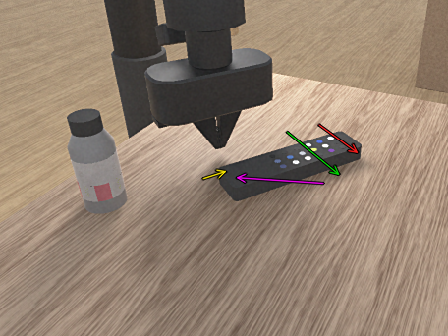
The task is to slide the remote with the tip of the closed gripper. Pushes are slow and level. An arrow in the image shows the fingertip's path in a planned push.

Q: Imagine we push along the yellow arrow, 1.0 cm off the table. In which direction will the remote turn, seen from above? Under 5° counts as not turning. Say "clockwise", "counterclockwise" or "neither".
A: neither
